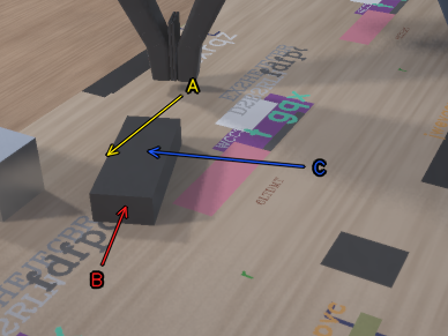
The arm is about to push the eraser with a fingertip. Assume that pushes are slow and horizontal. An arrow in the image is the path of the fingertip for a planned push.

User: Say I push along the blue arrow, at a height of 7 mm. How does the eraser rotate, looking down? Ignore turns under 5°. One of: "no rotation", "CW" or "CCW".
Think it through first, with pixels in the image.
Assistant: The push goes from [303, 166] to [149, 151].
In the image, it goes mostly left.
The center of mass is at [139, 166].
The push's line passes above the center of mass.
Pushing left, above the center of mass, turns it counterclockwise.
Answer: CCW
